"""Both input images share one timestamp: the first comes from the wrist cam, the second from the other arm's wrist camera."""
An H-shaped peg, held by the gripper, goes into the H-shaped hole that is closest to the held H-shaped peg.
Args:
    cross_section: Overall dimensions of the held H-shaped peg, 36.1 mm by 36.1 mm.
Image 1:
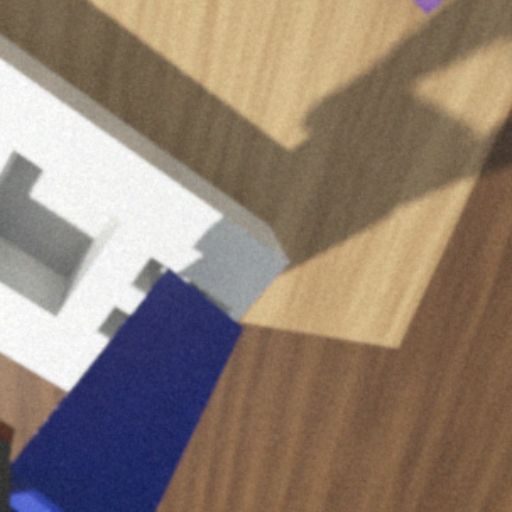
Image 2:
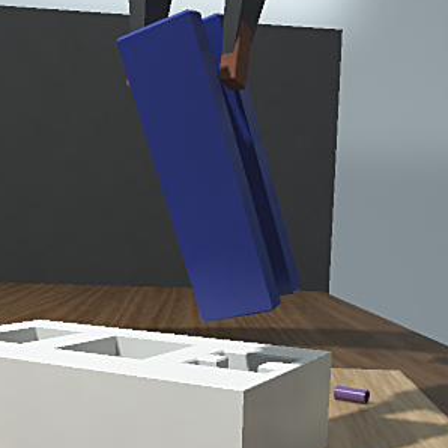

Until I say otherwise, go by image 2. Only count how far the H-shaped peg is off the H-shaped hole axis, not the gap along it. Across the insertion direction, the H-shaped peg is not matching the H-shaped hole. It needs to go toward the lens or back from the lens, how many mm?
Toward the lens, 9.1 mm.

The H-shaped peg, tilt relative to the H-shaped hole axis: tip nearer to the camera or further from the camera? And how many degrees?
Further, 6°

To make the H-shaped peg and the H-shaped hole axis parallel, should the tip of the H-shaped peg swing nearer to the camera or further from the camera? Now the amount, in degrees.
Nearer, 6°
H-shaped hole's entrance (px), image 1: (162, 320)
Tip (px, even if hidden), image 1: (178, 327)
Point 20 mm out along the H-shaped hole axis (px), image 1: (163, 340)
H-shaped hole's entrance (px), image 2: (242, 360)
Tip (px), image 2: (253, 305)
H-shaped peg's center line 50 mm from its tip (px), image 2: (223, 200)
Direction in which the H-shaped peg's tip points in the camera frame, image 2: [0.27, 0.93, 0.25]
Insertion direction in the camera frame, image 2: [-0.04, 0.99, 0.16]
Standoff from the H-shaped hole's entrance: 24.6 mm
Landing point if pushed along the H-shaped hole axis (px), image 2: (251, 357)
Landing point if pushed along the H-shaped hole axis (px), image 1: (176, 302)

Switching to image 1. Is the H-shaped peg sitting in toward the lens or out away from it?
in
